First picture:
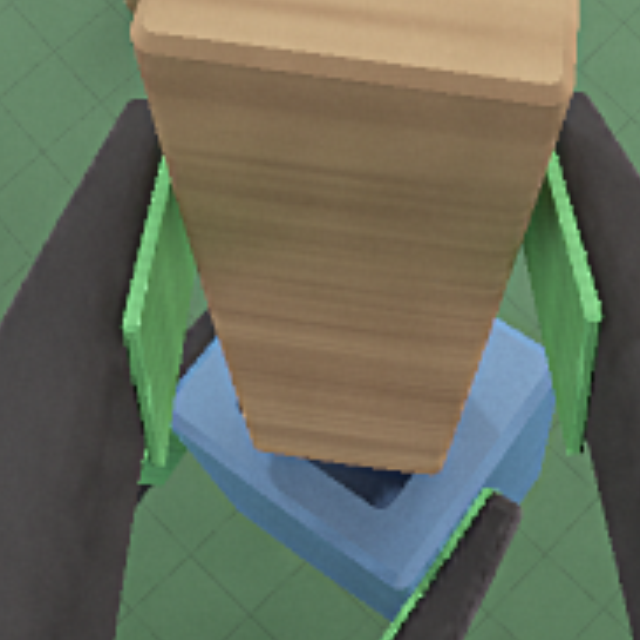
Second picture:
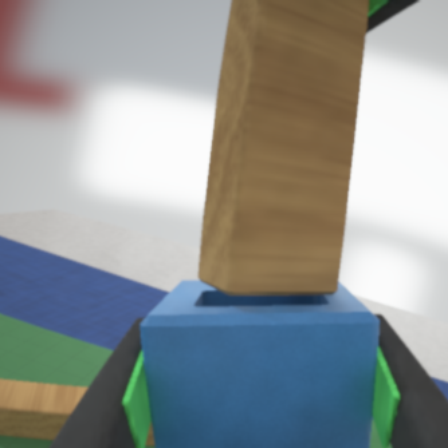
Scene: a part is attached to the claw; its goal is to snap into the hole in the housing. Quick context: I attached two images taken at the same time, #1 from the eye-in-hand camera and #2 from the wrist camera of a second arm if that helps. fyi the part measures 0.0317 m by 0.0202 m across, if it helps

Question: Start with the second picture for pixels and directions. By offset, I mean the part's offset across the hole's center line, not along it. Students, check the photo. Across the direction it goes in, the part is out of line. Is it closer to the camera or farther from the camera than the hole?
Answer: Farther
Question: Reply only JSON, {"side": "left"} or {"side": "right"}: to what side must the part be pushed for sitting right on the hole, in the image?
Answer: {"side": "left"}
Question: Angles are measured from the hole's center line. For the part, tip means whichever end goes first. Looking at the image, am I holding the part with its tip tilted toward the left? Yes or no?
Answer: Yes
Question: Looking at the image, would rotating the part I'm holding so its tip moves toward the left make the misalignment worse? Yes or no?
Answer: Yes
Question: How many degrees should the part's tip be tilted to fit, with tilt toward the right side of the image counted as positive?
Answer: 6°
